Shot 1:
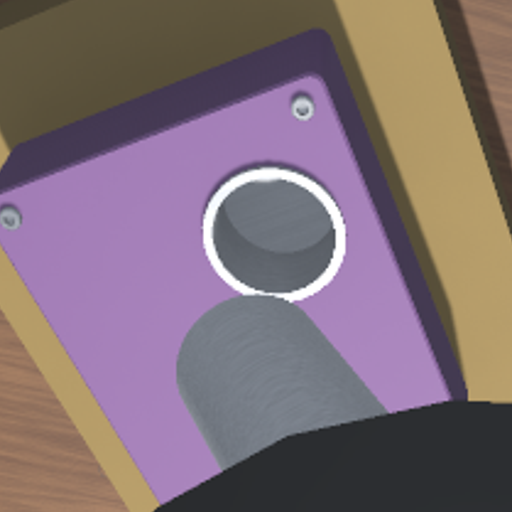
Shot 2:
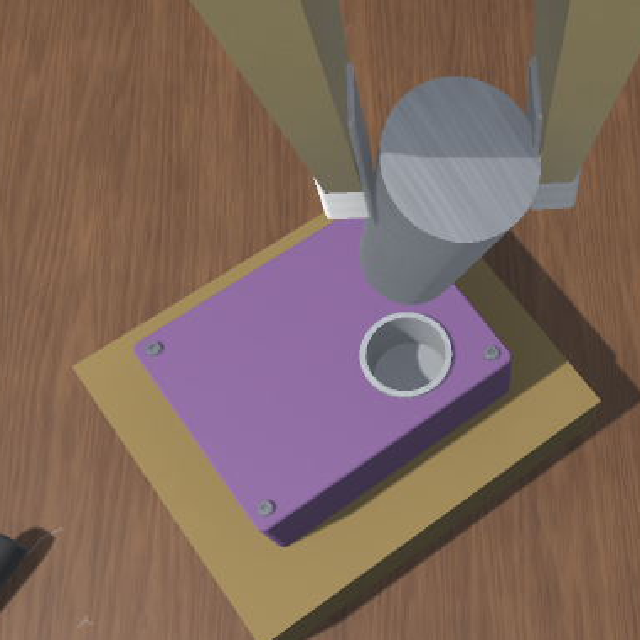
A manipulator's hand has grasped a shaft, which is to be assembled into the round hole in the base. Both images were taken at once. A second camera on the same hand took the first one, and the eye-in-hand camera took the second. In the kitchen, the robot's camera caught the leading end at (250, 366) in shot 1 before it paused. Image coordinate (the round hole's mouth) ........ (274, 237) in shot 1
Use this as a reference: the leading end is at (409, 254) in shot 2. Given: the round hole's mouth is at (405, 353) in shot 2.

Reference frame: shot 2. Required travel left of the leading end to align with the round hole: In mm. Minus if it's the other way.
6.2
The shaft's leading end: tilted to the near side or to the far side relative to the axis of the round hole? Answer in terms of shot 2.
far side
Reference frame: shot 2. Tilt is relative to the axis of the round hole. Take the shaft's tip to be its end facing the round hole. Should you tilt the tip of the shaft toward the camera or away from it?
toward
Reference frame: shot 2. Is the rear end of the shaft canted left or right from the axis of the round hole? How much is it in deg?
right, 6.3°
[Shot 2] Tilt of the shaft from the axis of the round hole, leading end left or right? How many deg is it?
left, 6.3°
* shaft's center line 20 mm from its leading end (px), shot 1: (289, 422)
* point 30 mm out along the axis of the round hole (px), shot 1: (261, 310)
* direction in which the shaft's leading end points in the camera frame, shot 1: [-0.38, -0.52, 0.76]
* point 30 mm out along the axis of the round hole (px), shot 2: (396, 310)
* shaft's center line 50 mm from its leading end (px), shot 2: (434, 209)
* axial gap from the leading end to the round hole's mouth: 59.5 mm
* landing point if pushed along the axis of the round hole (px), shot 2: (425, 352)
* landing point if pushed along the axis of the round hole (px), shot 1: (278, 209)
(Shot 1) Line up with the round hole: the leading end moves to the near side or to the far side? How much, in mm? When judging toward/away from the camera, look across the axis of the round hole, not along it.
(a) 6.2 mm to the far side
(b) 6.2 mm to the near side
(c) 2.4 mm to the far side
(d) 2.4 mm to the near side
a
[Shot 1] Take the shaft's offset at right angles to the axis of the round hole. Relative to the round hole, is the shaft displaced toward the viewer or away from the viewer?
Toward the viewer
